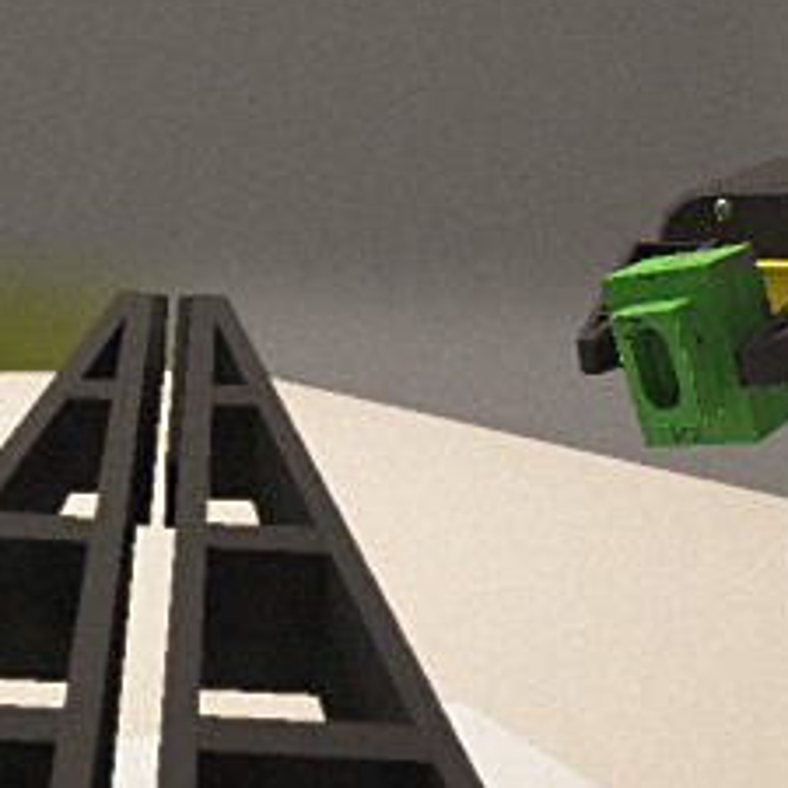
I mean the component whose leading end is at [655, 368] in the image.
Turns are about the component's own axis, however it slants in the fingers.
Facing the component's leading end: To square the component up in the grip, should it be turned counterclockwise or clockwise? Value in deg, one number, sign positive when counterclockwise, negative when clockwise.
-9
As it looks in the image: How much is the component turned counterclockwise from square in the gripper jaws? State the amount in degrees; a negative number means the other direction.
9
